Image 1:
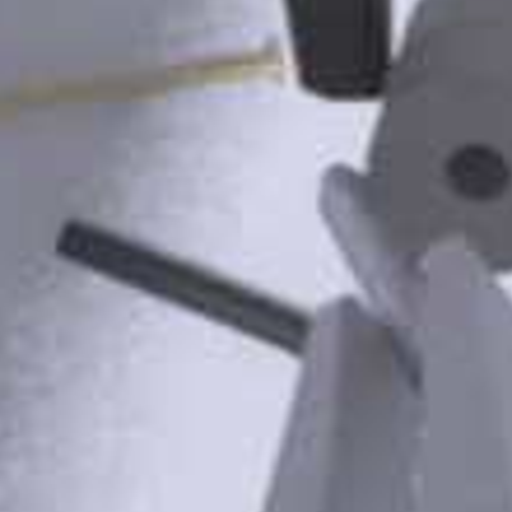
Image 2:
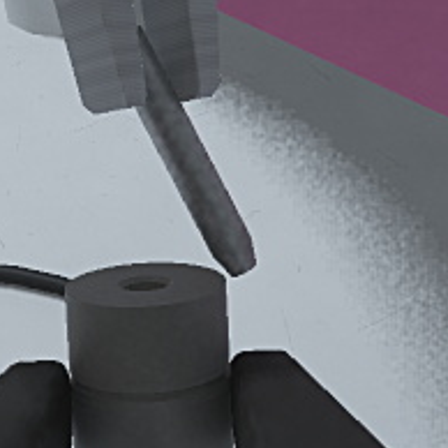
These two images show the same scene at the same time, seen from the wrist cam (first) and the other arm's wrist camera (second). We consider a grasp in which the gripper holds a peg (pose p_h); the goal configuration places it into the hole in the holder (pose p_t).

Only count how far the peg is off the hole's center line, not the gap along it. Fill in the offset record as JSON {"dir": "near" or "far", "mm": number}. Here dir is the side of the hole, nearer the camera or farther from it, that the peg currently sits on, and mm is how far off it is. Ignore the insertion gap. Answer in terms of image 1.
{"dir": "far", "mm": 3}
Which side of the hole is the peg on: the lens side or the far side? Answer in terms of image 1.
the far side
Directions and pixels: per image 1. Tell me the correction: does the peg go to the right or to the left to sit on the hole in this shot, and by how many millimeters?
To the right, 11 millimeters
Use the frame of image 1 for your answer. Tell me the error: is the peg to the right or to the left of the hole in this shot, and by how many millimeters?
To the left, 11 millimeters
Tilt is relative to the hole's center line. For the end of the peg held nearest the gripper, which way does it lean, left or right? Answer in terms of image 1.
right
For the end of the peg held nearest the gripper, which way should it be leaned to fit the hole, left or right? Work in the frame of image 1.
left
